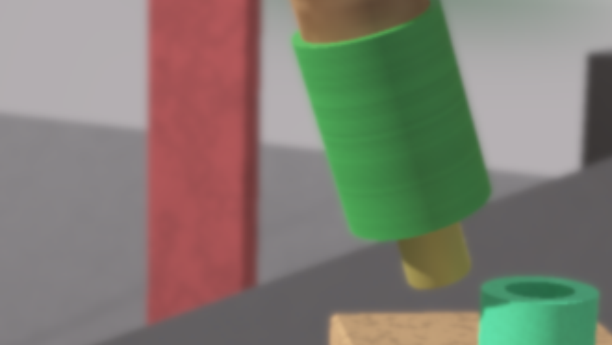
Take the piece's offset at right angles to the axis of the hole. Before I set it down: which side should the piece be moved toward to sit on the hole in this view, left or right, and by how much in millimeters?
Right, 12 millimeters
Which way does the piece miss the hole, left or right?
left
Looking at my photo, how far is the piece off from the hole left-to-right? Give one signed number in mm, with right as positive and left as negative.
-12 mm
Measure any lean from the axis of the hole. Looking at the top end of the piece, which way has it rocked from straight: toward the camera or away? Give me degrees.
Toward the camera, 12°
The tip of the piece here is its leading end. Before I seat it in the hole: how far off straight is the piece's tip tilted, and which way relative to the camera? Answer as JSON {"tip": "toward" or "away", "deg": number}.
{"tip": "away", "deg": 12}
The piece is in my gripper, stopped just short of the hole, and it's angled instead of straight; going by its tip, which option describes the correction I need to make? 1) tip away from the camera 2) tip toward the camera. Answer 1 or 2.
2
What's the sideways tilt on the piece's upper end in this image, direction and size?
Left, 17°
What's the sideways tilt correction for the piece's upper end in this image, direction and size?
Right, 17°
